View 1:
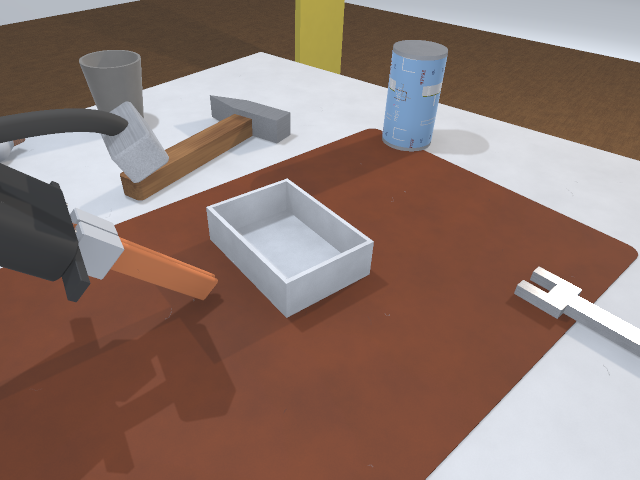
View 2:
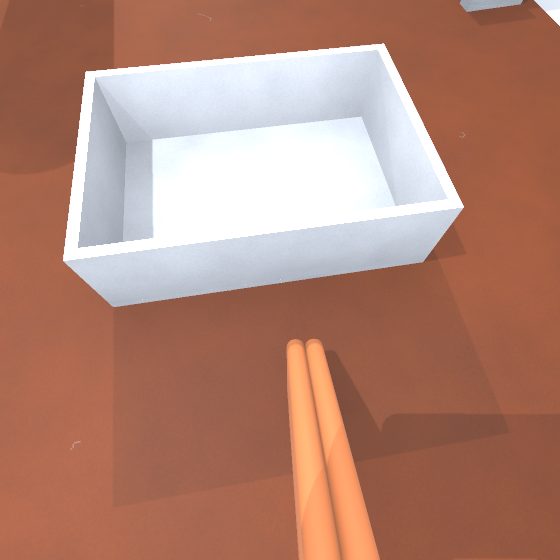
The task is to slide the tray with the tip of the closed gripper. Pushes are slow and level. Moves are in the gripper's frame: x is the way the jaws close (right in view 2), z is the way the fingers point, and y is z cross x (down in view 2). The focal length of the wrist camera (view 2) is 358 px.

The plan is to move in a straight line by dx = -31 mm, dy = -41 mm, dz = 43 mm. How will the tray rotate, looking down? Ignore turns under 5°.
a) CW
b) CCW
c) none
a

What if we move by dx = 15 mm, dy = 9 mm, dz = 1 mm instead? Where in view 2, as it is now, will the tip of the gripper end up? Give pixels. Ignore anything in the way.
(345, 384)
